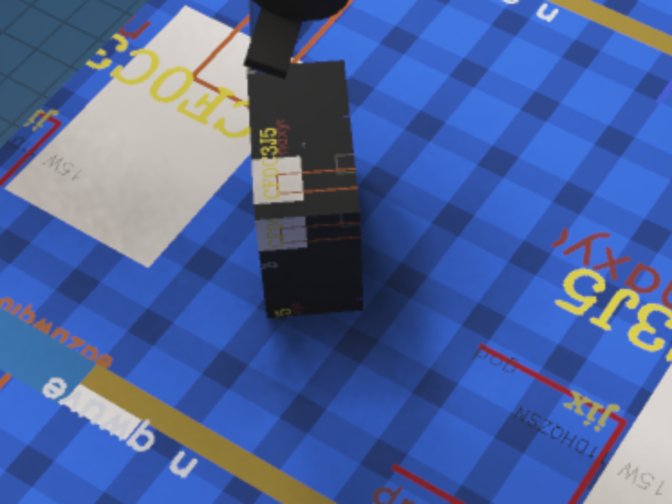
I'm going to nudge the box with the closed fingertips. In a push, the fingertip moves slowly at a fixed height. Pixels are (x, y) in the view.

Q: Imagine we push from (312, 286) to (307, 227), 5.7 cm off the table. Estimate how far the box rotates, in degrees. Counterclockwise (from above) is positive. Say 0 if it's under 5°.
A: 0
